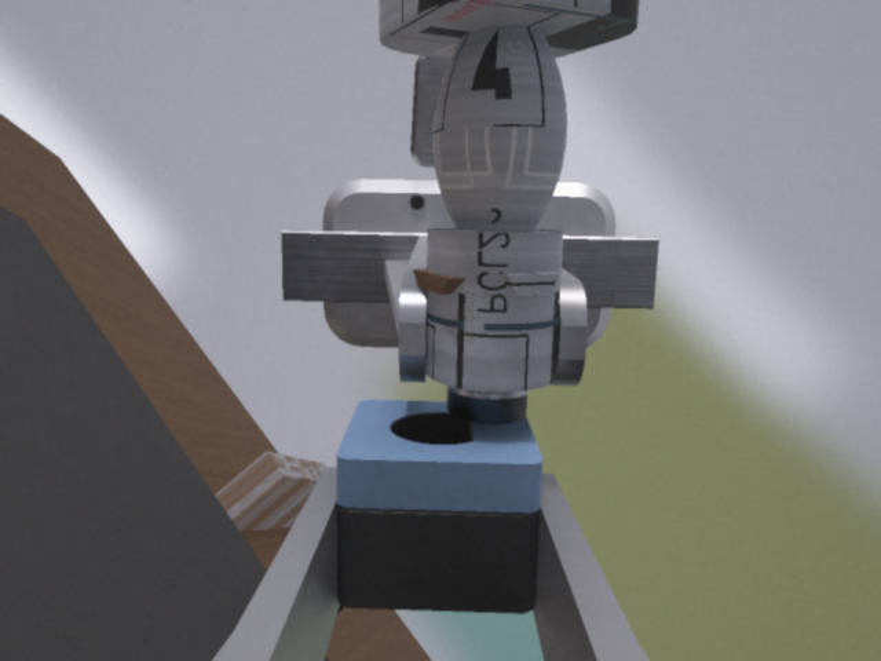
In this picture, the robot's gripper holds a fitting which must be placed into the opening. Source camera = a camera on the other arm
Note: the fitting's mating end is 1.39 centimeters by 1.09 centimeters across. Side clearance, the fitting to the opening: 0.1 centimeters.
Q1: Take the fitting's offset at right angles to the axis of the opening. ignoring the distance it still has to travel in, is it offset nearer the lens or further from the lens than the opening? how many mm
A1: further from the lens, 2.8 mm
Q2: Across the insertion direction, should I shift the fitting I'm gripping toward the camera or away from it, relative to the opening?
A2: I should shift it toward the camera.
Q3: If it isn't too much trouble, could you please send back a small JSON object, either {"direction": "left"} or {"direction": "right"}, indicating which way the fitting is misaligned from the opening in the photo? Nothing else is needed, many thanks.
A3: {"direction": "right"}
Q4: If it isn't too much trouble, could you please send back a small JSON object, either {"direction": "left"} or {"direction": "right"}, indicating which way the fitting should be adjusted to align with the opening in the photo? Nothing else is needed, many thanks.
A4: {"direction": "left"}
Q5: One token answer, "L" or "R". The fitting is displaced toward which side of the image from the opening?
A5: R
